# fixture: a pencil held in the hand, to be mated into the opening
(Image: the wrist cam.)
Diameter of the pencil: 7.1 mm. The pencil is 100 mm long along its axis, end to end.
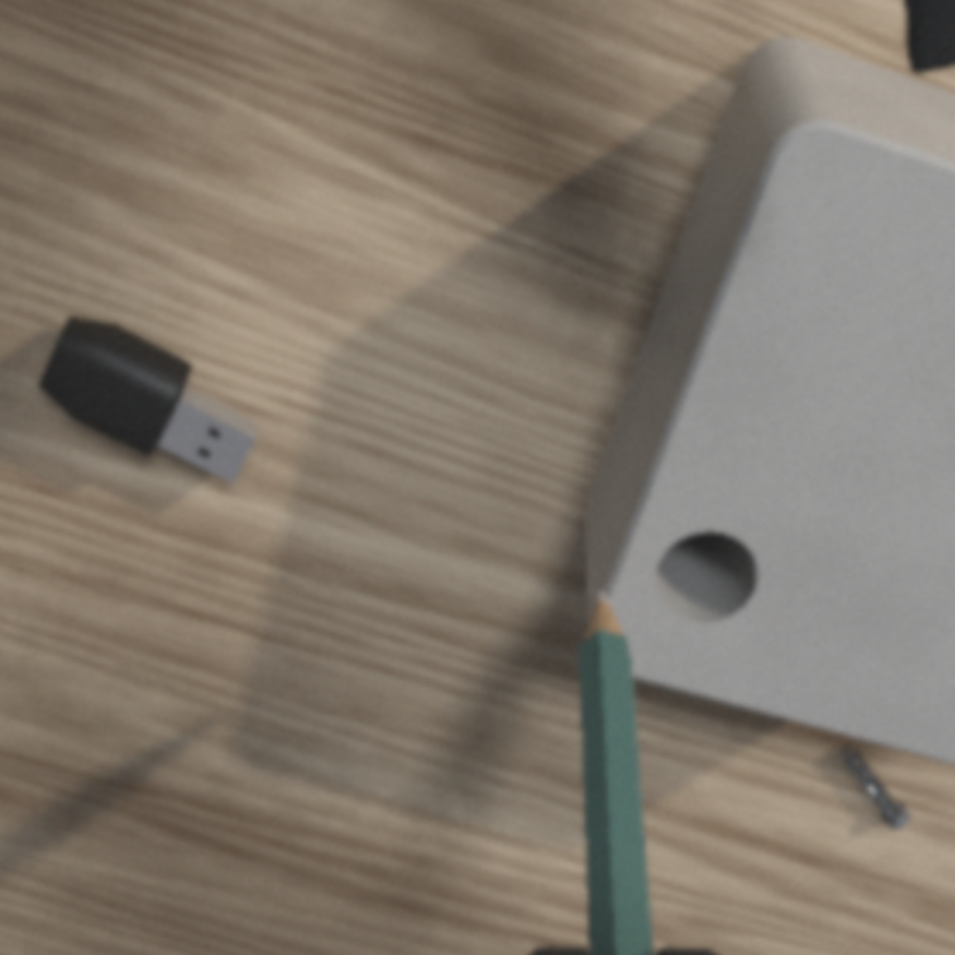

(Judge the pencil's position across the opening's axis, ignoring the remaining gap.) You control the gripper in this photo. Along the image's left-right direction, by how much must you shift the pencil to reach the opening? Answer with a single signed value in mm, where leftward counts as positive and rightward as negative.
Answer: -14 mm

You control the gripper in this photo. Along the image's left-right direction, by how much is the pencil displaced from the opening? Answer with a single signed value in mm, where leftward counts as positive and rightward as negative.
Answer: +14 mm

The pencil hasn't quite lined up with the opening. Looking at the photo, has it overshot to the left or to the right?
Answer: It has overshot to the left.
